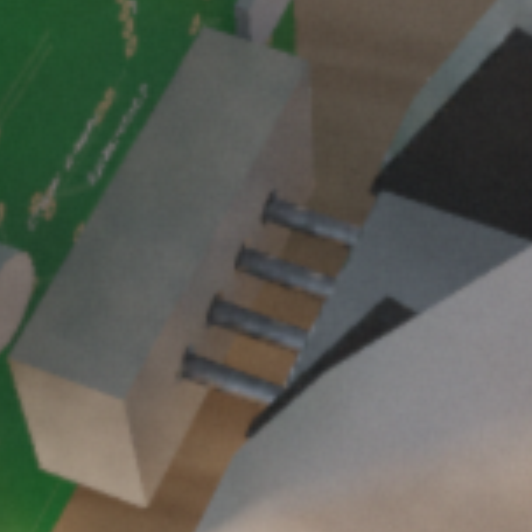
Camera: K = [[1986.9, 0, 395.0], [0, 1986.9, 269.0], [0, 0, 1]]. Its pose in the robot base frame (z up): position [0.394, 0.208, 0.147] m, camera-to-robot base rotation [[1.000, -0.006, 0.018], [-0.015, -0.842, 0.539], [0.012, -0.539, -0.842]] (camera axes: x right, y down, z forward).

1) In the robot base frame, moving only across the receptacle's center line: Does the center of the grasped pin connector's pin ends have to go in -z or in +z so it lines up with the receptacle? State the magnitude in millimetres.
+z, 0.2 mm
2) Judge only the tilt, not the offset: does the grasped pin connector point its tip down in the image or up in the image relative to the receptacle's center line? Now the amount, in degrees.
0 degrees
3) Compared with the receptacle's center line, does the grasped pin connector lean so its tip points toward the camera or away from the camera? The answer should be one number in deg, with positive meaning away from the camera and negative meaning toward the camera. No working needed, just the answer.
0
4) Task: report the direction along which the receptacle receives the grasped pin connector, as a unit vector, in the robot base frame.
[-0.92, 0.39, 0.00]
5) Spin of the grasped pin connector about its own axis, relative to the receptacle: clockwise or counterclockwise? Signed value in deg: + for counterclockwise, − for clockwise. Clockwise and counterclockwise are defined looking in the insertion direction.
0
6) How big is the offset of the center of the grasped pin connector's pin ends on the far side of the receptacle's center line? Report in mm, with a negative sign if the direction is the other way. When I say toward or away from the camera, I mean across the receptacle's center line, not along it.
0.2
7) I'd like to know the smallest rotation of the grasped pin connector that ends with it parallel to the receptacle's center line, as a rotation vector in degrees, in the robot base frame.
[0, 0, 0]
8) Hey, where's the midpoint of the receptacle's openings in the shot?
[228, 283]
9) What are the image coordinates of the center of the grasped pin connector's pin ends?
[230, 285]
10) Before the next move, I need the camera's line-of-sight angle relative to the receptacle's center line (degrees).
74 degrees
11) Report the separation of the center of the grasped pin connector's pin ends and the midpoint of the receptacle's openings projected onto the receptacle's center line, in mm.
0.2 mm
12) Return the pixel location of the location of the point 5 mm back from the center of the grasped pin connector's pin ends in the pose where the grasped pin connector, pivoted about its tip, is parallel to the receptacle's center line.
[290, 306]
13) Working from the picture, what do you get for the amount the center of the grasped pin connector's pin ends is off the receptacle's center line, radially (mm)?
0.2 mm
